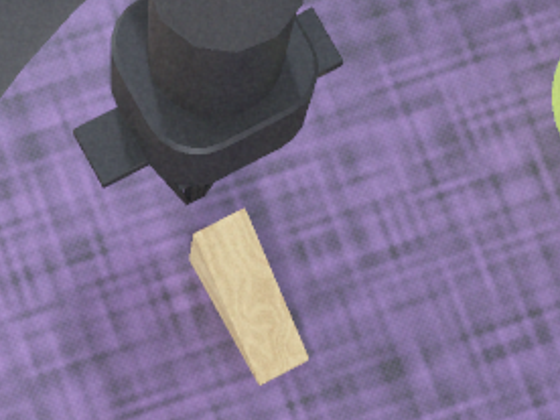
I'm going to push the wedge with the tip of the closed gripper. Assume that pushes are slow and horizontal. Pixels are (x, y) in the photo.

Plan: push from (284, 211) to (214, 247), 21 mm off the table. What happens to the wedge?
It slides, and turns counterclockwise by about 35° (seen from above).
